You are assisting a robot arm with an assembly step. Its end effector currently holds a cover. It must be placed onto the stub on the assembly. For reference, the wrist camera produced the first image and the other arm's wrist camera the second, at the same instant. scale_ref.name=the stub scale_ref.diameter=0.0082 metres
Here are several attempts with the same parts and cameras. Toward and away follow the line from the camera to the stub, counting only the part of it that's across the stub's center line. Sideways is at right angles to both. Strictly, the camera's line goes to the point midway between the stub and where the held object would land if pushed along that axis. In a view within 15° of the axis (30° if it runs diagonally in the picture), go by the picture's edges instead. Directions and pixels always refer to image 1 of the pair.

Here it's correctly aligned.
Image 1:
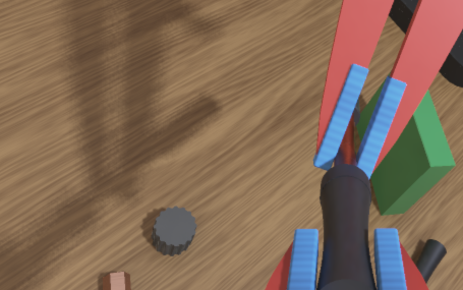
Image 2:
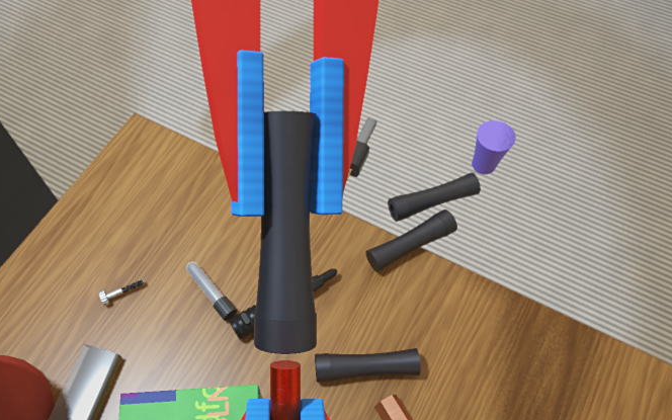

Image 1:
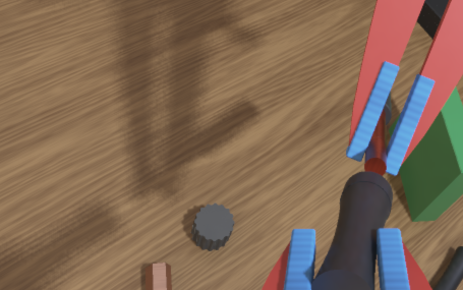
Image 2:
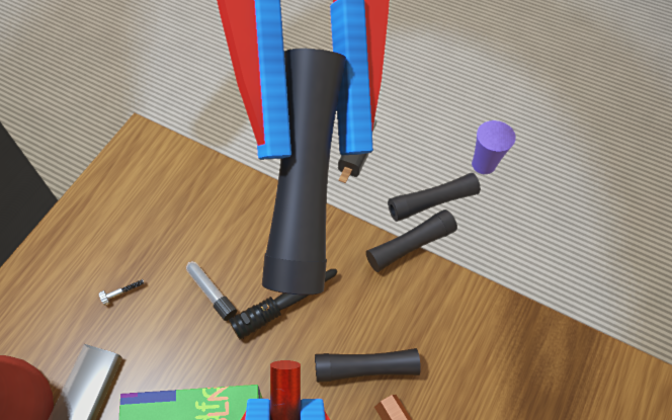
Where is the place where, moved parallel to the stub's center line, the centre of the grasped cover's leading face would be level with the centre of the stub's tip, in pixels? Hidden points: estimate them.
(369, 168)

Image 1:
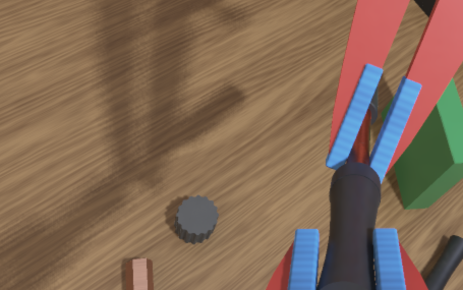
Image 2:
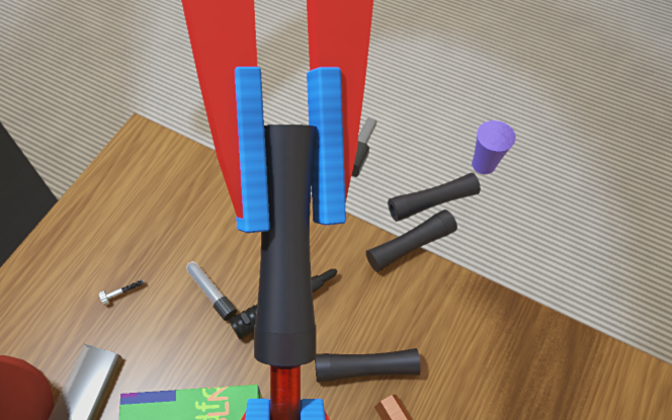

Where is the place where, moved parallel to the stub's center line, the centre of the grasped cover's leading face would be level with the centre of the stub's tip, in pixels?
(356, 181)

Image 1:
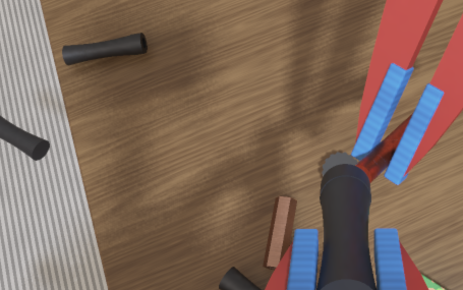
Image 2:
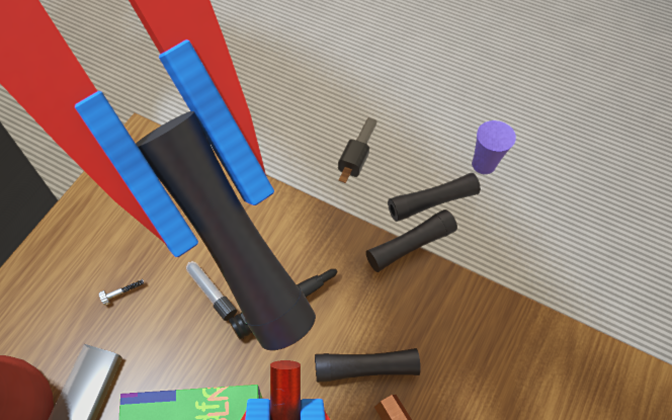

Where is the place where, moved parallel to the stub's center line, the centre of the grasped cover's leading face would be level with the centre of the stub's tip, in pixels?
(360, 171)
